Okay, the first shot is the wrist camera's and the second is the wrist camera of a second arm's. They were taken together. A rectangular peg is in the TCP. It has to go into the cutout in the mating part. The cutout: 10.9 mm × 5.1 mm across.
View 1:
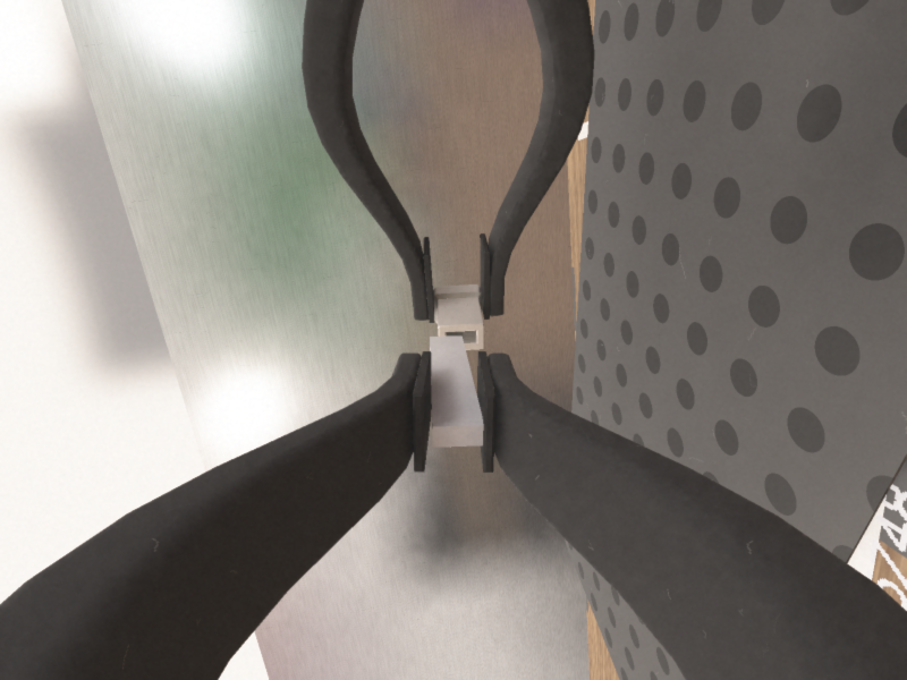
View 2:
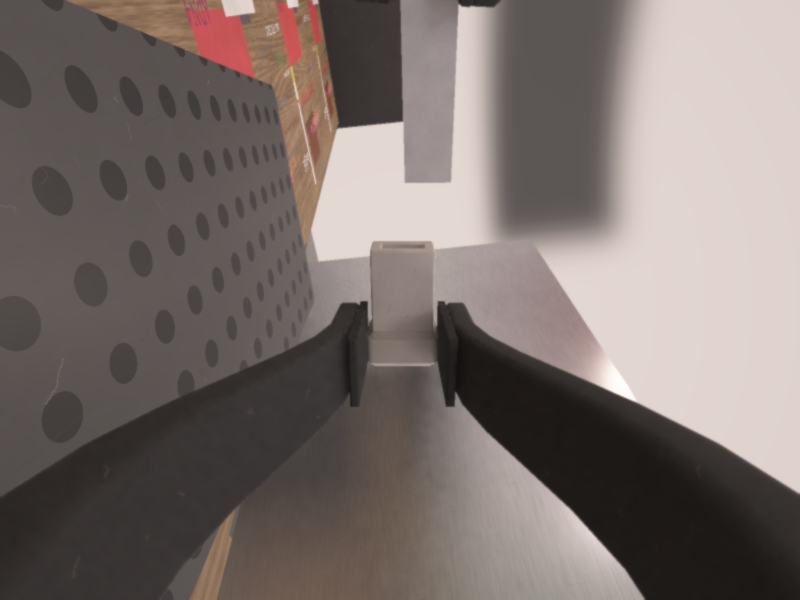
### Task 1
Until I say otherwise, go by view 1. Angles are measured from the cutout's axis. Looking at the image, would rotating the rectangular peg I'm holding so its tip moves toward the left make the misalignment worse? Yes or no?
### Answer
Yes
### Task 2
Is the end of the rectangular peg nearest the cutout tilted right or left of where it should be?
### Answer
left
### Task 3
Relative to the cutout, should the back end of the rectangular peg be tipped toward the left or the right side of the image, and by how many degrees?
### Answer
Toward the left side, 2 degrees
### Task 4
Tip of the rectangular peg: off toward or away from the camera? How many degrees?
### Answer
Away, 12°
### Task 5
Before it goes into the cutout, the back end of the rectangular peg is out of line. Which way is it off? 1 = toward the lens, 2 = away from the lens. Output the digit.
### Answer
1
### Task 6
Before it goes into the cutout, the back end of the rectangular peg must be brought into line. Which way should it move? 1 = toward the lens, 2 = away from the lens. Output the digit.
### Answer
2
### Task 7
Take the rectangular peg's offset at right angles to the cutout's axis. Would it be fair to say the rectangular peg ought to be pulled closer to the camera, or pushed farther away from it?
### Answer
pushed
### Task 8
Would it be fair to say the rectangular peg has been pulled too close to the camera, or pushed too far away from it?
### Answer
pulled
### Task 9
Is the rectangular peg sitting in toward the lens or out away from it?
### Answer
in
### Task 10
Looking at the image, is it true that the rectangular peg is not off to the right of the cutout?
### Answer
Yes
